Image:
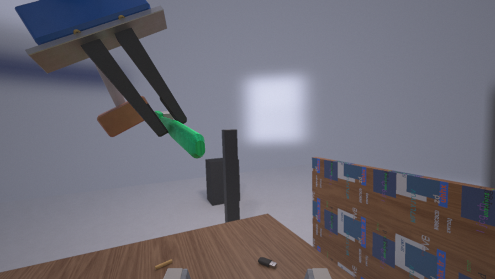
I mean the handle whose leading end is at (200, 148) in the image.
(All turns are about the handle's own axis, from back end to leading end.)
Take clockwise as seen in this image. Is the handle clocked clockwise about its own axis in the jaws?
yes
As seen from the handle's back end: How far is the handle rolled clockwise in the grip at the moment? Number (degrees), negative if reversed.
-24
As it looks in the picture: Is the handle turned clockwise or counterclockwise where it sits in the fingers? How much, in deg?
24° clockwise
